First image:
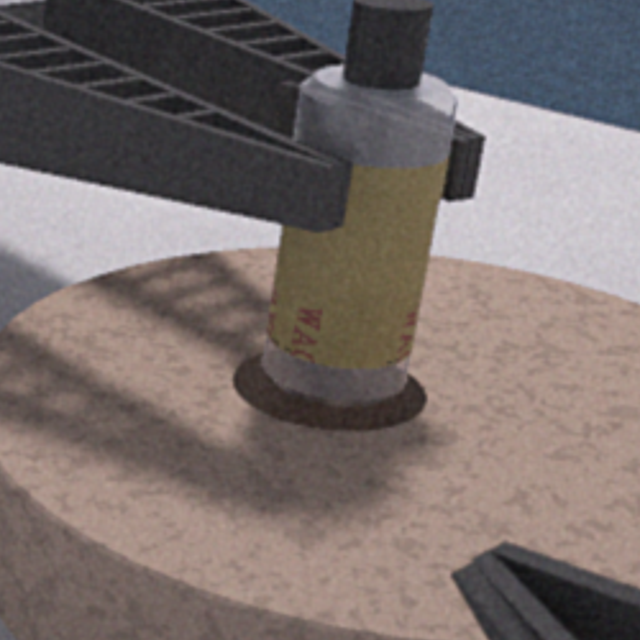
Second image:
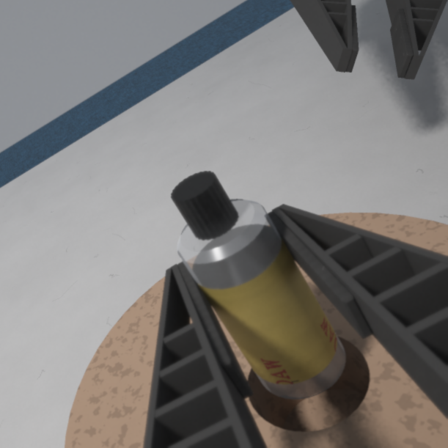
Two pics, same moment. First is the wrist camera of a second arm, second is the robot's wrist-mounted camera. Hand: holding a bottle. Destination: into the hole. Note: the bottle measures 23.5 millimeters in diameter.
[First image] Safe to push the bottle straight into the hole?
Yes. It's lined up and straight, so push it straight in.

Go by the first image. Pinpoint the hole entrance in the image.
(328, 387)

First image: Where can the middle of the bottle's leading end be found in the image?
(331, 380)

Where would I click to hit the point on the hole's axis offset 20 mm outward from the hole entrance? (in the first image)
(342, 277)

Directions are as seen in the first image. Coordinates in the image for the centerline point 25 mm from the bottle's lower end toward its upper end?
(354, 240)

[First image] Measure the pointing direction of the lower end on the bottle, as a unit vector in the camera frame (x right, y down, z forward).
[-0.03, 0.90, 0.44]

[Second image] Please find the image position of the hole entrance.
(304, 377)

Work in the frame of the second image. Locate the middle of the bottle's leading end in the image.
(302, 366)

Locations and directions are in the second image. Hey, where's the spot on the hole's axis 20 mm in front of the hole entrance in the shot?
(275, 324)

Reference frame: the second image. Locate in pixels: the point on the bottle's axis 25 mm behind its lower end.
(262, 300)

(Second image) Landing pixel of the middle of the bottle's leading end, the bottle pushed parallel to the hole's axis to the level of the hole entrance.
(305, 372)

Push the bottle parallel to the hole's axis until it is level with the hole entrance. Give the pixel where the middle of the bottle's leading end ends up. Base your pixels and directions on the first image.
(330, 392)

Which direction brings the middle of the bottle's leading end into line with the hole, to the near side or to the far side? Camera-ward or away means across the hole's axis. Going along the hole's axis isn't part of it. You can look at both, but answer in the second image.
near side

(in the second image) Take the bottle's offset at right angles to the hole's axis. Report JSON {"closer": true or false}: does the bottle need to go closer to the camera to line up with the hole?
{"closer": true}
